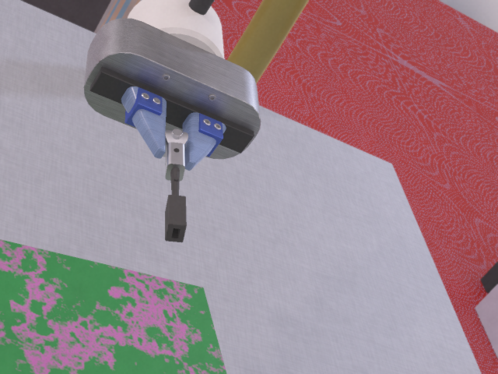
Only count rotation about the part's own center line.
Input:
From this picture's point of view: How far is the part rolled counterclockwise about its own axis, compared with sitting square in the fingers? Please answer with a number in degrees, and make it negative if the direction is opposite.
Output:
20
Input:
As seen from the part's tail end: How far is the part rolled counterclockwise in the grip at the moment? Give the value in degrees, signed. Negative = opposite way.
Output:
-20
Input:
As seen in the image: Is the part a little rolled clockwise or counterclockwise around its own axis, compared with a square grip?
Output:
Counterclockwise
